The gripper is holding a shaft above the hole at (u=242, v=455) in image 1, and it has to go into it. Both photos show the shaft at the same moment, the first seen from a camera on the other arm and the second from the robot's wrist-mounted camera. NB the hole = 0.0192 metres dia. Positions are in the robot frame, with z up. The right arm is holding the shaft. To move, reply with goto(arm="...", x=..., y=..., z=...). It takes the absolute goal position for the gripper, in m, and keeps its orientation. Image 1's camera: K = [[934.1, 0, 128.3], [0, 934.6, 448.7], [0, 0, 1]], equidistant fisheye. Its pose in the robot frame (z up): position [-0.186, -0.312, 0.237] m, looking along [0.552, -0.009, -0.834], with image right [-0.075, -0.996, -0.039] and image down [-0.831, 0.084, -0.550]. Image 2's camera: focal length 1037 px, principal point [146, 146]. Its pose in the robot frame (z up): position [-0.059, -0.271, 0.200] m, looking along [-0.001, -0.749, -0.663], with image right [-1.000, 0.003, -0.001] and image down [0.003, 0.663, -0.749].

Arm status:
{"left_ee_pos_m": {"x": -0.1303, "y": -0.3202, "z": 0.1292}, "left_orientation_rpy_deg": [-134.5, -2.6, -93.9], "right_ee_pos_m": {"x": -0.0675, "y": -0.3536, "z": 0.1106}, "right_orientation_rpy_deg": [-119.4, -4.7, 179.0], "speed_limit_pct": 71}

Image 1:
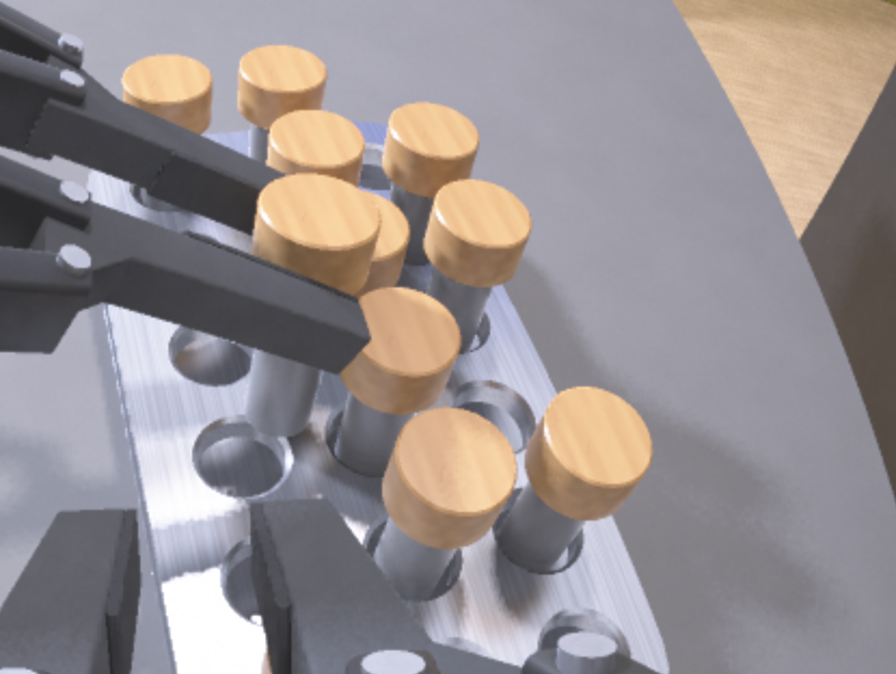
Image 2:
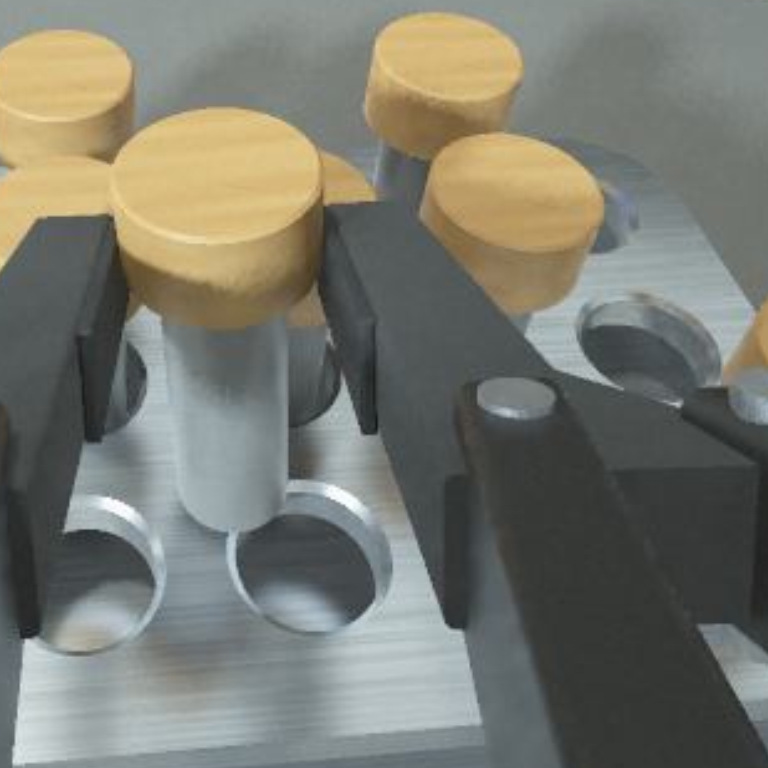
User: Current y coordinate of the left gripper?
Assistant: -0.3202
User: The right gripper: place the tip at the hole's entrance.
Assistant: goto(arm="right", x=-0.0770, y=-0.3446, z=0.1086)
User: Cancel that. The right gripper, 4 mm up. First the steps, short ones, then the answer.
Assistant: Now at {"x": -0.0675, "y": -0.3536, "z": 0.1106}
Move by {"x": 0.0000, "y": 0.0000, "z": 0.0040}
x: -0.0675 + 0.0000 = -0.0675
y: -0.3536 + 0.0000 = -0.3536
z: 0.1106 + 0.0040 = 0.1146
Answer: goto(arm="right", x=-0.0675, y=-0.3536, z=0.1146)
